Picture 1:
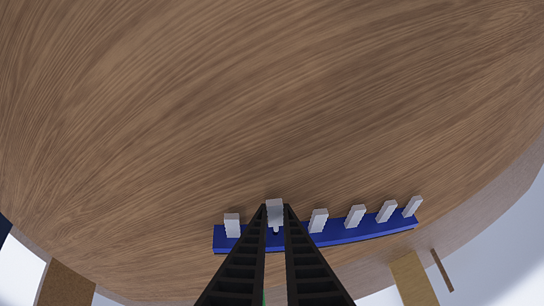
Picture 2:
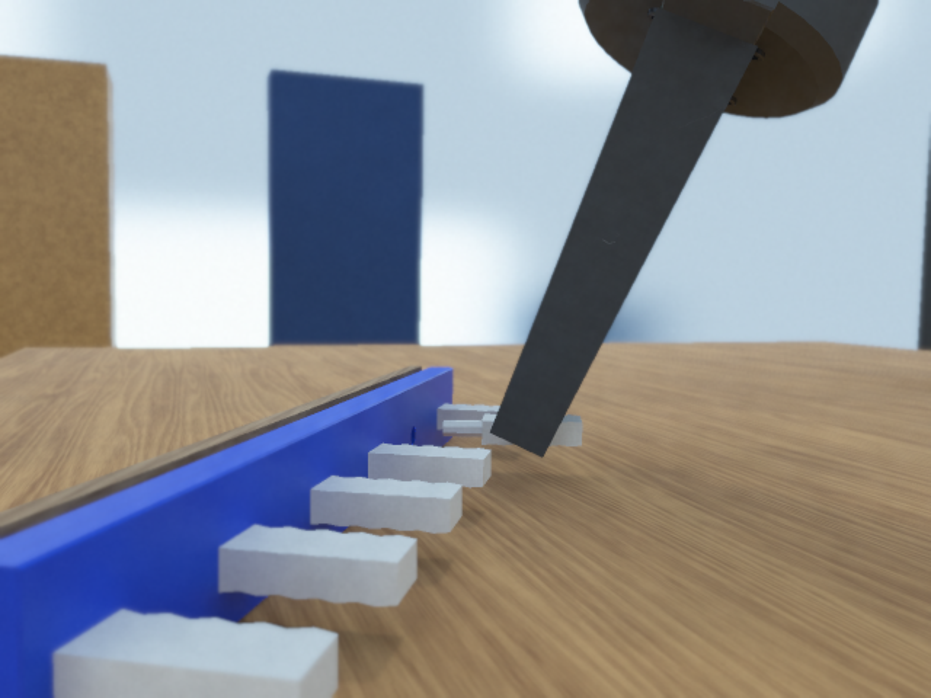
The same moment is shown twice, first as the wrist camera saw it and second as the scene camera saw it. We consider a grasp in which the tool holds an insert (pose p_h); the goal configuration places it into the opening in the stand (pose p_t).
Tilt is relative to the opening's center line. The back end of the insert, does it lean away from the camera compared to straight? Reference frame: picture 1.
No
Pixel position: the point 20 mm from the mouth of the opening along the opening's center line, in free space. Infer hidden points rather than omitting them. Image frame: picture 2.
(484, 439)
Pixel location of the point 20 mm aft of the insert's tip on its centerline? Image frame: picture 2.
(516, 429)
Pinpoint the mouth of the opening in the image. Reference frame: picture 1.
(275, 232)
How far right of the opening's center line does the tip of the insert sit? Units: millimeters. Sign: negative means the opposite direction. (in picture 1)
0.4
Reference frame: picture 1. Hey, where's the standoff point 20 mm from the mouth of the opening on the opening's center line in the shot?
(276, 219)
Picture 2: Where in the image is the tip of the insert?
(443, 428)
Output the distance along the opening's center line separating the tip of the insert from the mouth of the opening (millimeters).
8.6
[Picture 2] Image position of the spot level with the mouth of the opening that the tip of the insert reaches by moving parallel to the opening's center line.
(413, 426)
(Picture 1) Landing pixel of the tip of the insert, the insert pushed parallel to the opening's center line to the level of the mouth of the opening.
(275, 235)
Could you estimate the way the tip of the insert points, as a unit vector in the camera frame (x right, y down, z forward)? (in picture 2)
[-1.00, -0.01, 0.08]
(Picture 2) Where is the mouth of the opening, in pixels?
(413, 435)
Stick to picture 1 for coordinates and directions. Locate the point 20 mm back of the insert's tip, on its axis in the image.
(275, 216)
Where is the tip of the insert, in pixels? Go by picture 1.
(276, 230)
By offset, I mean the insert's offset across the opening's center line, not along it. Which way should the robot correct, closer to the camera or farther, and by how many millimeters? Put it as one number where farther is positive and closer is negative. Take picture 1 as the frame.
+2.4 mm
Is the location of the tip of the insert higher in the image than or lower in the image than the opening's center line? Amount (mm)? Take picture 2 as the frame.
2.4 mm higher
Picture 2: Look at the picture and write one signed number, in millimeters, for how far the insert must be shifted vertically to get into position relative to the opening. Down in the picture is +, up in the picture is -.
+2.4 mm
